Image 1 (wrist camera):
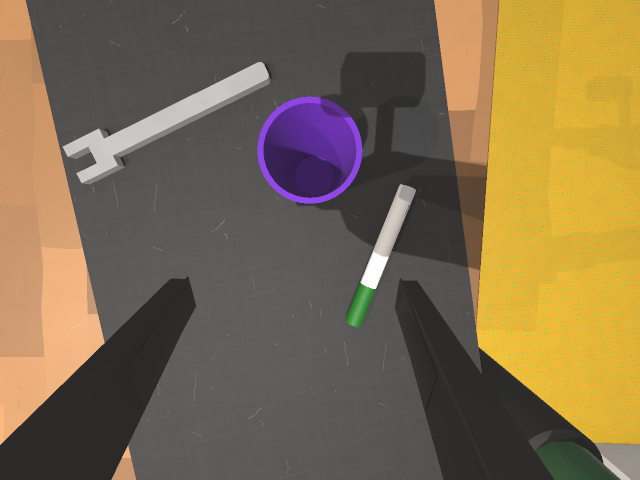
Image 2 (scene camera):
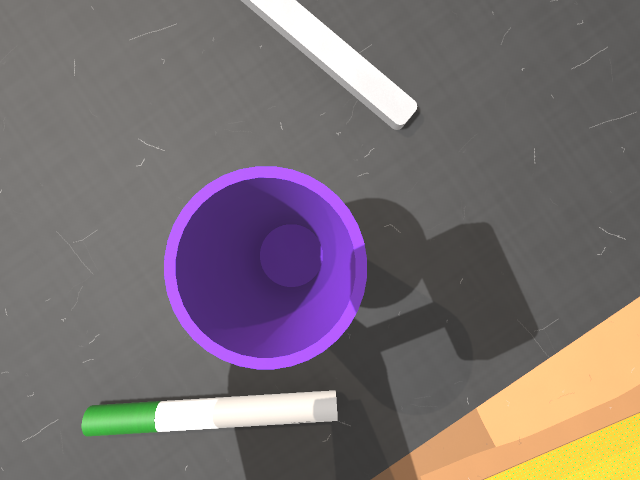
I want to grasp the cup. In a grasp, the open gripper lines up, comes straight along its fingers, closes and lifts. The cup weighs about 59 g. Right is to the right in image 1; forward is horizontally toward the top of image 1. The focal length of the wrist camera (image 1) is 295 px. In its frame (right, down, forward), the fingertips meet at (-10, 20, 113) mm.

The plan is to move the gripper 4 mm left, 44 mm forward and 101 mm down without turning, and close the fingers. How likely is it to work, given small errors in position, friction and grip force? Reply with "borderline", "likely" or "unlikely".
unlikely

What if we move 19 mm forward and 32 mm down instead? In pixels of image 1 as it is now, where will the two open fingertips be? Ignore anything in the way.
(220, 237) and (380, 238)

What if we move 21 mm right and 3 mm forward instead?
(247, 282) and (452, 284)

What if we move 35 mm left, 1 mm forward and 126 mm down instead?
(217, 250) and (313, 251)

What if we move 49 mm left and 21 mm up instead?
(7, 308) and (256, 310)

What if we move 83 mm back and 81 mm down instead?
(248, 382) and (364, 383)

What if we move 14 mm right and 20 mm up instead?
(210, 307) and (458, 309)

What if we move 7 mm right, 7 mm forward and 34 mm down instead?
(236, 260) and (394, 261)

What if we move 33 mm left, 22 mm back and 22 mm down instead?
(144, 325) and (313, 327)
